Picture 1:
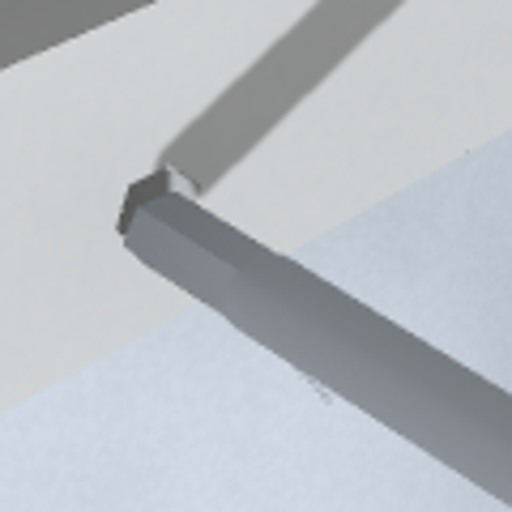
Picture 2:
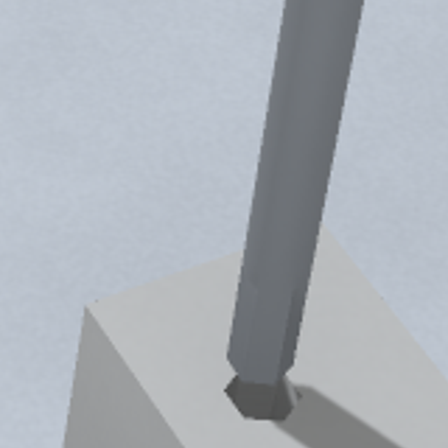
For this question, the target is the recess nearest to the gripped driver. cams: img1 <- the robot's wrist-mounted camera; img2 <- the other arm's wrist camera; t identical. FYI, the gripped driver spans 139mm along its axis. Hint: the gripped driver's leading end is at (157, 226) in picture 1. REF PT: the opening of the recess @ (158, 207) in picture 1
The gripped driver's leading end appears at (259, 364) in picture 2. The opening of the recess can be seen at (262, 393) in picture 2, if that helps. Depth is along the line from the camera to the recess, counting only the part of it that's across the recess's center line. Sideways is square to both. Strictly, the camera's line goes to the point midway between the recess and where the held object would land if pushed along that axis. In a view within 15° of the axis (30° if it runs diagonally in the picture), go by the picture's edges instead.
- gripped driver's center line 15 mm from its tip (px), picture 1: (318, 327)
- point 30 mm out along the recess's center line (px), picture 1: (510, 396)
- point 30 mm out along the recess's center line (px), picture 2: (339, 87)
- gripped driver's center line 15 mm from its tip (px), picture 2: (285, 215)
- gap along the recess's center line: 1.8 mm
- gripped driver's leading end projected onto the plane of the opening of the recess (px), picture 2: (255, 380)
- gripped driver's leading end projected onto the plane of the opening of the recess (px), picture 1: (138, 216)

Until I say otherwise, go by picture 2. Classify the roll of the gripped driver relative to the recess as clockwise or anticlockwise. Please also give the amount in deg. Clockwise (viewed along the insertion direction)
4° clockwise

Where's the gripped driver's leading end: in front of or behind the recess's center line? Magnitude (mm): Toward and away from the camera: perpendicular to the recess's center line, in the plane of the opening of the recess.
1.0 mm behind

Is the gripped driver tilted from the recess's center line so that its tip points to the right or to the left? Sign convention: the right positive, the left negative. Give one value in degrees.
2

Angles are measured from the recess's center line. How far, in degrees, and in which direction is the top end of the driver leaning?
2° to the left

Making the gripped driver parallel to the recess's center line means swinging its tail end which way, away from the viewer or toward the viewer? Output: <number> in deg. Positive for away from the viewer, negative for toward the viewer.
-1

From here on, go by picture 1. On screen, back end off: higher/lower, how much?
Lower, 3°

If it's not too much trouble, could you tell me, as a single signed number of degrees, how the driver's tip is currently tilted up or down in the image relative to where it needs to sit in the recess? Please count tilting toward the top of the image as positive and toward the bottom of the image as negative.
+3°
